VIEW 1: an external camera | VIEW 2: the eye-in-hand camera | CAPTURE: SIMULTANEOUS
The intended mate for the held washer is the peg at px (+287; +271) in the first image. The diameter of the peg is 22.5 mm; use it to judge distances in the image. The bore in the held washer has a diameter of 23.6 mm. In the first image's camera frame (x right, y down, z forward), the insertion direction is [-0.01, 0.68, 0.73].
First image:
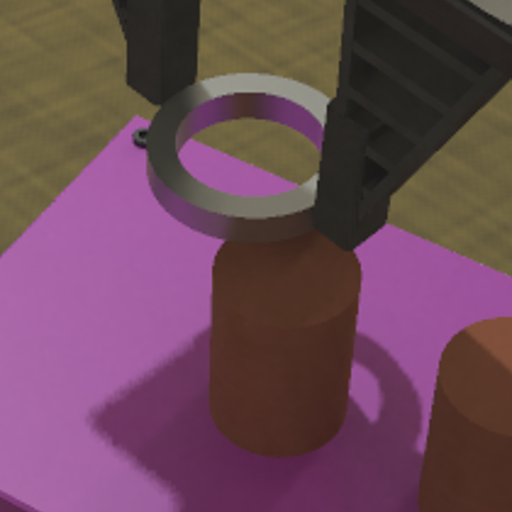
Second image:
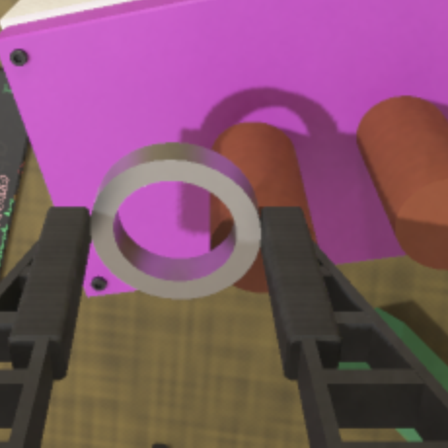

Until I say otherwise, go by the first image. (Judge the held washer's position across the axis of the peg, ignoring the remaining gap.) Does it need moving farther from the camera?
No.
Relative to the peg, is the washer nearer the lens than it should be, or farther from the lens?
Farther
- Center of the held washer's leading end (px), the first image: (250, 169)
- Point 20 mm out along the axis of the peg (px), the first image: (293, 175)
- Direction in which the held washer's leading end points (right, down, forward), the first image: [-0.01, 0.68, 0.73]
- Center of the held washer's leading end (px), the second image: (176, 211)
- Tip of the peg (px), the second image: (263, 251)
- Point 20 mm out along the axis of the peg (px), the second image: (273, 342)
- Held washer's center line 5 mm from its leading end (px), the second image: (174, 230)
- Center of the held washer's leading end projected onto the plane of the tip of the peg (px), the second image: (177, 205)
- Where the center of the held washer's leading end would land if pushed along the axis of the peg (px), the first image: (250, 177)
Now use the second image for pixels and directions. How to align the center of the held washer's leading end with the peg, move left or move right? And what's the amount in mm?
Right, 18 mm
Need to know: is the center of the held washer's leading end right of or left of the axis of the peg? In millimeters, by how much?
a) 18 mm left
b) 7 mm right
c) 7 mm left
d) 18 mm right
a
